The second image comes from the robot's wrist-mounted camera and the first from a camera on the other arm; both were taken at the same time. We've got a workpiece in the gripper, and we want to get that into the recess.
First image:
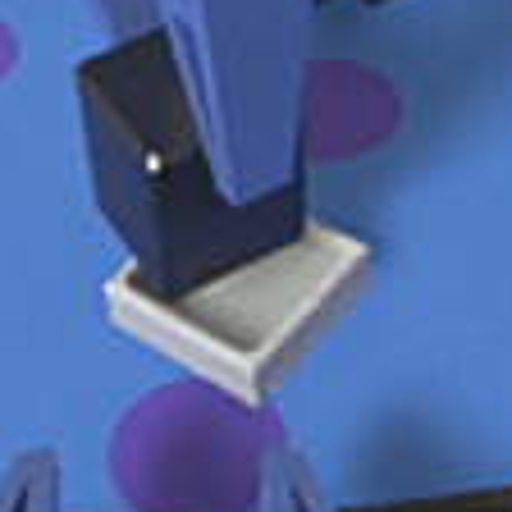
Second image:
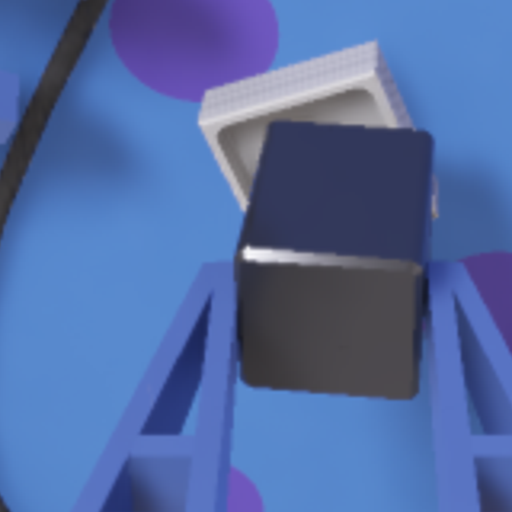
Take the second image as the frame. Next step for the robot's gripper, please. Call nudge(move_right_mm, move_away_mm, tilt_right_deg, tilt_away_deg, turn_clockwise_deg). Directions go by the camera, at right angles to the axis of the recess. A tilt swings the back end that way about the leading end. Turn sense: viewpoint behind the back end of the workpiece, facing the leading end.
nudge(-3.9, 2.4, 3, -1, -21)
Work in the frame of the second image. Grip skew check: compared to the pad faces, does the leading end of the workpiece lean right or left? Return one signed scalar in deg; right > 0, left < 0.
6
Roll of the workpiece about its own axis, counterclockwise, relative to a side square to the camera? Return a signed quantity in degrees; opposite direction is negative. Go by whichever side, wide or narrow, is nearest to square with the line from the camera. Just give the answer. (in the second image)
7
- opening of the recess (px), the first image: [235, 264]
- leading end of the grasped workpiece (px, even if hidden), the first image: [199, 220]
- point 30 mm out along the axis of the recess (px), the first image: [210, 83]
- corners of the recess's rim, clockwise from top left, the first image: [118, 281], [222, 181], [353, 247], [250, 357]
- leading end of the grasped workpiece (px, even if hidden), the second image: [350, 188]
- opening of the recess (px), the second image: [319, 172]
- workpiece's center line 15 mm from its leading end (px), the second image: [336, 273]
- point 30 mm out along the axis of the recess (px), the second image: [301, 344]
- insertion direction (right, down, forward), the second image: [0.06, -0.46, 0.89]
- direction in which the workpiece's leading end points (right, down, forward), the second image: [0.11, -0.48, 0.87]
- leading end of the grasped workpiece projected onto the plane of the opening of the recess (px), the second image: [352, 159]
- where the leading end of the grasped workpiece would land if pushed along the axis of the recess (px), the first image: [204, 251]
